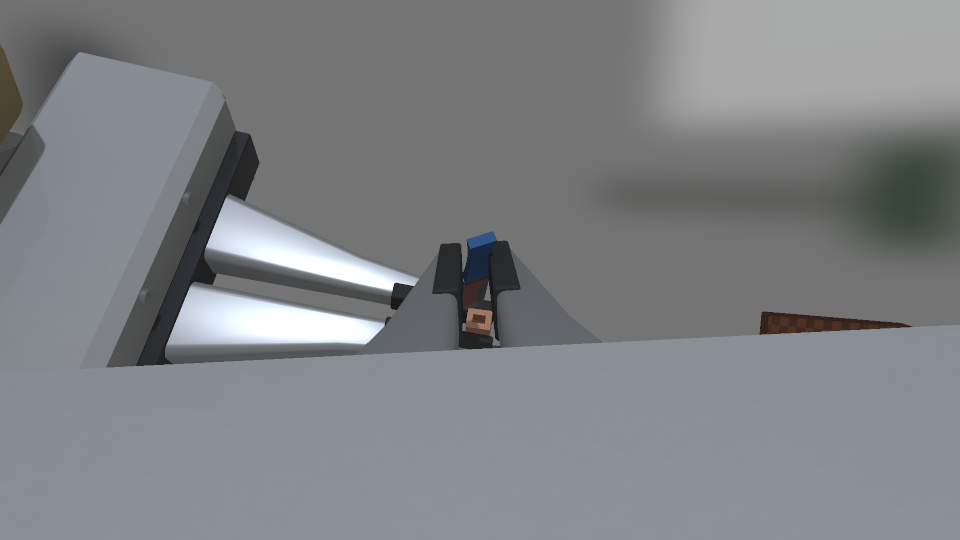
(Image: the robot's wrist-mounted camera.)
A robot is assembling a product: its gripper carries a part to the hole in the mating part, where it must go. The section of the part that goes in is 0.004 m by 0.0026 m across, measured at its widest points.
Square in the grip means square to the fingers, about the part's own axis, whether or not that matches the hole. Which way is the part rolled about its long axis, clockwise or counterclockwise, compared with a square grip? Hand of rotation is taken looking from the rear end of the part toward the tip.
Counterclockwise

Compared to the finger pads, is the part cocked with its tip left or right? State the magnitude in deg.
5° left

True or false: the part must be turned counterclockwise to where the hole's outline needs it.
False

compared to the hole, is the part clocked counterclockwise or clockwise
counterclockwise

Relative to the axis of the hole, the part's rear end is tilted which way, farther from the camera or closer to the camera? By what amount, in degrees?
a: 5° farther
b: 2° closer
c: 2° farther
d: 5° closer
b

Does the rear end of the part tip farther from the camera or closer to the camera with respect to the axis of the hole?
Closer

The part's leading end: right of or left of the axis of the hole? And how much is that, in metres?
0.0030 m left

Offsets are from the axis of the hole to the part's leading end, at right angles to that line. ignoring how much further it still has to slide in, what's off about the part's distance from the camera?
it's too far

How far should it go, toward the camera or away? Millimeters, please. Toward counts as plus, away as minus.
+0.9 mm

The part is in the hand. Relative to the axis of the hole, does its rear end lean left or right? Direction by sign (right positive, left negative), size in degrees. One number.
4
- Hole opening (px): (479, 318)
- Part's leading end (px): (469, 304)
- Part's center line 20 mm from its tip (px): (474, 280)
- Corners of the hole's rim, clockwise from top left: (473, 314), (486, 315), (484, 323), (472, 322)
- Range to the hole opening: 18.8 cm
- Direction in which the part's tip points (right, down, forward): [-0.08, 0.40, 0.91]
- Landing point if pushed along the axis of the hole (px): (470, 316)
